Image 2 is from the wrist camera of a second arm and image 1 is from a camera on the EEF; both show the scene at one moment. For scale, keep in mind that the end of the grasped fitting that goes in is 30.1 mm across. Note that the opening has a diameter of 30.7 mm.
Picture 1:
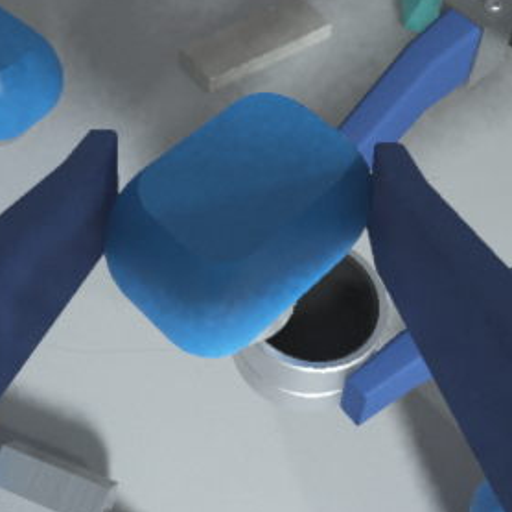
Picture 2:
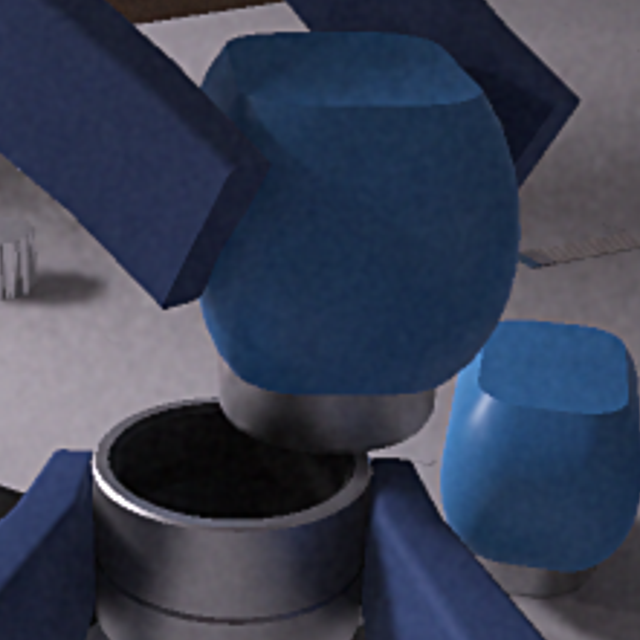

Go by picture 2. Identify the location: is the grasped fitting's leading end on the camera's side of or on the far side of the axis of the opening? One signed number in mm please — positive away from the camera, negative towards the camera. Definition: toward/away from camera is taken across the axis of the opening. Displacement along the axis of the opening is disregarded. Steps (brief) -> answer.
Picture 2: tip at (324, 405), opening at (231, 456)
Picture 1: tip at (233, 290), opening at (311, 298)
Let g be the gap along the axis, d the offset away from picture 2's camera, and s the offset to the right in picture 2
s ≈ 12.4 mm
In picture 2 it looks 7.4 mm out along the axis: 0.88 g + 0.47 d - 0.02 s = 7.4
In picture 1 it looks -3.2 mm out along the axis: 0.5 g - 0.7 d + 0.5 s = -3.2
Solving: g = 1.1 mm, d = 14.2 mm
So: +14.2
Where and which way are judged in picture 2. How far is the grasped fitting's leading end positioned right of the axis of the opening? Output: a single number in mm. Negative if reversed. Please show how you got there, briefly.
Tip at (324, 405), opening at (231, 456)
Gap along the axis ≈ 1.1 mm
Pushed straight in, it lands at (324, 412)
Its miss has a component of 91.0 px right
Scale that way ≈ 7.36 px/mm
Offset = 91.0 / 7.36 = 12.4 mm
So: +12.4
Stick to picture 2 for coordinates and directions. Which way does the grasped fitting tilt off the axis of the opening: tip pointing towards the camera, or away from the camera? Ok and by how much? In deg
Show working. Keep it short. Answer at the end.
If it were straight, the grasped fitting would be seen about 64° from end-on
It's seen about 64° from end-on
Its tail end leans 64 - 64 = 0°
So: 0°
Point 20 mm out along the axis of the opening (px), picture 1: (321, 253)
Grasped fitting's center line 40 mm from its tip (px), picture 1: (243, 192)
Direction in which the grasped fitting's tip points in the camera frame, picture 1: [0.00, 0.66, 0.75]
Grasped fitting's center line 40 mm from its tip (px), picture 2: (341, 123)
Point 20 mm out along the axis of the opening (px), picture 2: (234, 316)
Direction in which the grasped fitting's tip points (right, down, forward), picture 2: [0.00, 0.90, 0.44]
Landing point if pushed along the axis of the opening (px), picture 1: (232, 292)
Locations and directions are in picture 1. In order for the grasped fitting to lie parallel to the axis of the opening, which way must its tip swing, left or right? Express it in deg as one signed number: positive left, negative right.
0
